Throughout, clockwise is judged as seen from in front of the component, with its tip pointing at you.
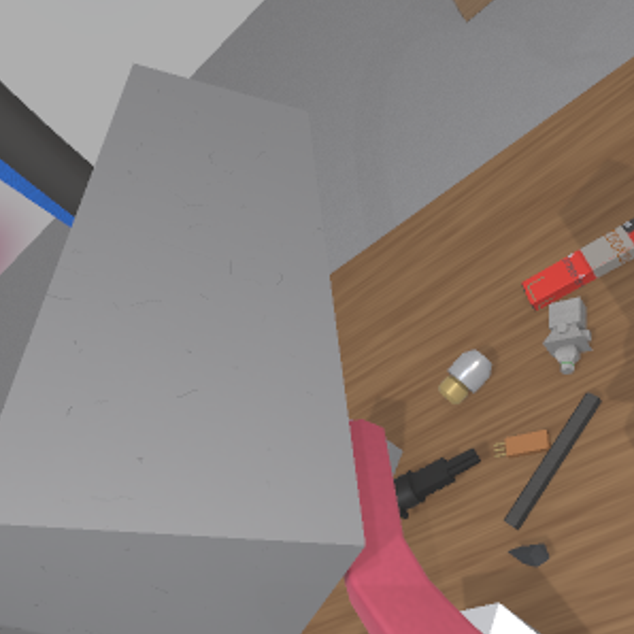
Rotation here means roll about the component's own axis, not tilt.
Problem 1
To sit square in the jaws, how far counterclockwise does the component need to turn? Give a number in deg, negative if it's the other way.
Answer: -17

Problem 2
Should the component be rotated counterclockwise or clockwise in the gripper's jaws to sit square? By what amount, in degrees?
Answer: 17° clockwise

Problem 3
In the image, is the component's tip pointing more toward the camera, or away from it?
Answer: Away
